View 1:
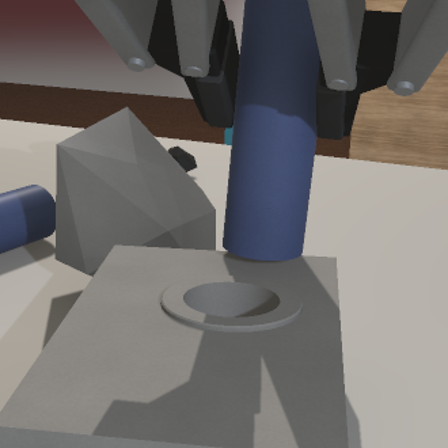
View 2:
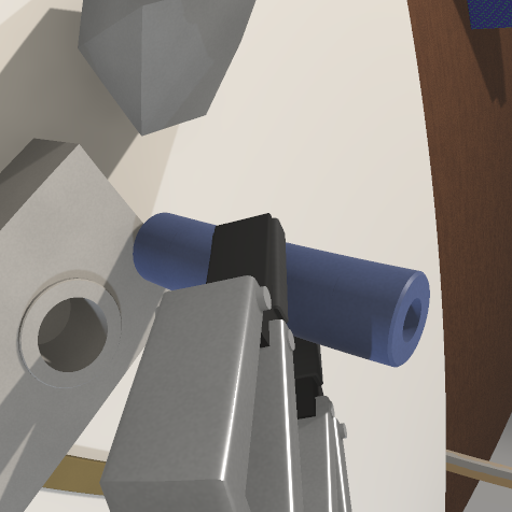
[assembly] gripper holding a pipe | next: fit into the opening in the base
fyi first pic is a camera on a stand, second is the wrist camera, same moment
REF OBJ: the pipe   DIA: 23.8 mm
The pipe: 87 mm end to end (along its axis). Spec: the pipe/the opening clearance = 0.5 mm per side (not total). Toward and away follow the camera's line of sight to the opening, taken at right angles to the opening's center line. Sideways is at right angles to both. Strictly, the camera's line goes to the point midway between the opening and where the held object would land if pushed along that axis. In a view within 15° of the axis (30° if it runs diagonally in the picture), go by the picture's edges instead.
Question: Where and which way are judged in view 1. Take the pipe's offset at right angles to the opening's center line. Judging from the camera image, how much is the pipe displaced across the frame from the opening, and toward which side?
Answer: 7.9 mm toward the right
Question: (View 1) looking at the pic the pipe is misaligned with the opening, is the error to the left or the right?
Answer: to the right
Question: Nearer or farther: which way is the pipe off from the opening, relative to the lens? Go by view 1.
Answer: Farther
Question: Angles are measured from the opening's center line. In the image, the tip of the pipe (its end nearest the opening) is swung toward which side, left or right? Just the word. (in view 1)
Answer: left
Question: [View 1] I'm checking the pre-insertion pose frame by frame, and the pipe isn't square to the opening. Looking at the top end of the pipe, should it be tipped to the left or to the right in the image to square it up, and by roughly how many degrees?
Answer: To the left, about 3.3°
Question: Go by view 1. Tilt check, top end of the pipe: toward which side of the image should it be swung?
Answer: Left
